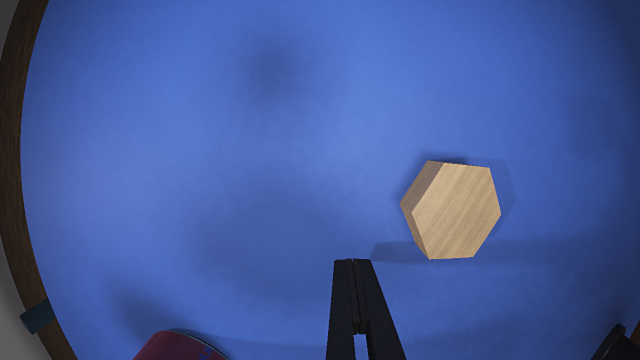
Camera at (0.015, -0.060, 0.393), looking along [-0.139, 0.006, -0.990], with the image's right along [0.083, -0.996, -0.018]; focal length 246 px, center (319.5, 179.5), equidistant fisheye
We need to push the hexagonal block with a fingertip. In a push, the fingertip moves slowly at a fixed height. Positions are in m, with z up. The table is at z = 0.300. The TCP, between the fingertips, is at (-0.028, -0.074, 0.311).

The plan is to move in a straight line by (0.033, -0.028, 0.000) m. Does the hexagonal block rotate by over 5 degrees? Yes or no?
Yes

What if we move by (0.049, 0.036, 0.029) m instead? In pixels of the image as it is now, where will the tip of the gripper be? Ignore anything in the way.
(231, 115)
